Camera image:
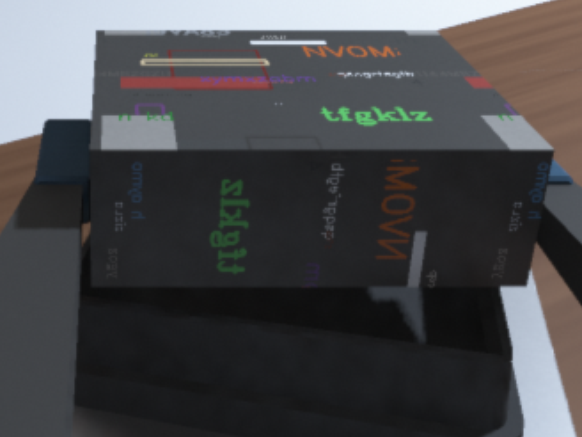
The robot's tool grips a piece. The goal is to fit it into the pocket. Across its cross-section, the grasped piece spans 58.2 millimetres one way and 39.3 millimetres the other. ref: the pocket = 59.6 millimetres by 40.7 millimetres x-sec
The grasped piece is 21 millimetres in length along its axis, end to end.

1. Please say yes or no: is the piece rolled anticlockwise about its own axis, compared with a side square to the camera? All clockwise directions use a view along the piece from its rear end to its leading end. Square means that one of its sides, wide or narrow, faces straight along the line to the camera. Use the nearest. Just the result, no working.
yes
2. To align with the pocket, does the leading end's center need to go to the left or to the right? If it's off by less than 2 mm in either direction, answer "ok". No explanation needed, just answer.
ok
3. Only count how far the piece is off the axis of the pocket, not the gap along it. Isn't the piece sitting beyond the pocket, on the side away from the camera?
No
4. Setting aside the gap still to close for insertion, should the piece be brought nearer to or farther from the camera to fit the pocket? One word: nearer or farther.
farther
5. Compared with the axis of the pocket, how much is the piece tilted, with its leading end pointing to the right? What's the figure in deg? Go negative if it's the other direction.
-4.7
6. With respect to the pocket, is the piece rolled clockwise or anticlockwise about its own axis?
anticlockwise
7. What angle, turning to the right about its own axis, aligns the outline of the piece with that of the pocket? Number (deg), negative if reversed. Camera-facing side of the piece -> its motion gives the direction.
-17.0
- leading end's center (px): (280, 201)
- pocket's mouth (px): (282, 233)
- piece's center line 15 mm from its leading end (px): (287, 116)
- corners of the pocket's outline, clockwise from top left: (137, 154), (469, 182), (503, 355), (65, 293)
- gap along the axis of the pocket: 6.9 mm
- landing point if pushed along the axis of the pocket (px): (281, 239)
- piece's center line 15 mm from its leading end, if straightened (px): (278, 115)
